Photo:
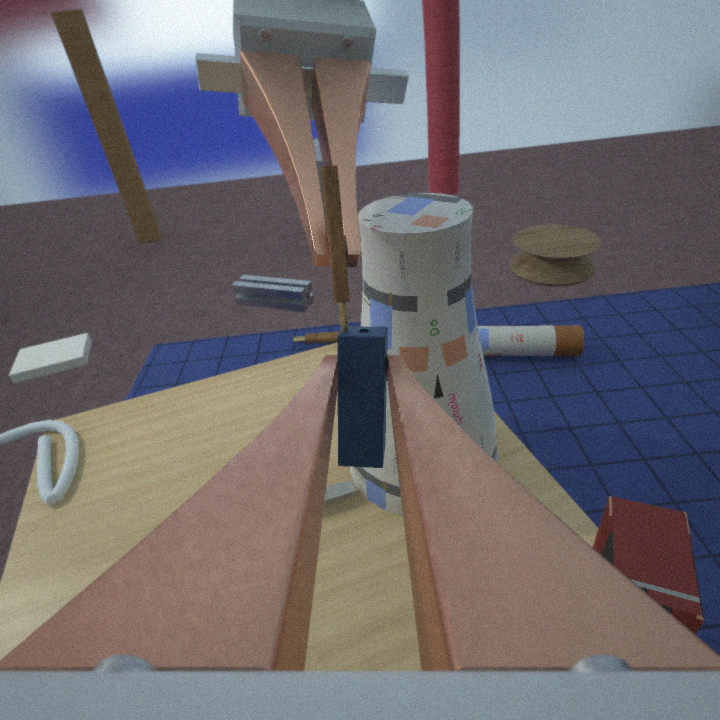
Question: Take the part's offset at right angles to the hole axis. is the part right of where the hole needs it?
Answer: no
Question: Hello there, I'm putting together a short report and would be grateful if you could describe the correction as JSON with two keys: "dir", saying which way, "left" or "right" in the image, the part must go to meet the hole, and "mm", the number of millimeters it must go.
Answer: {"dir": "right", "mm": 5.8}
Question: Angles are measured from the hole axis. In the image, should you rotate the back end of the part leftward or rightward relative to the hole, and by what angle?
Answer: Rightward, 5°
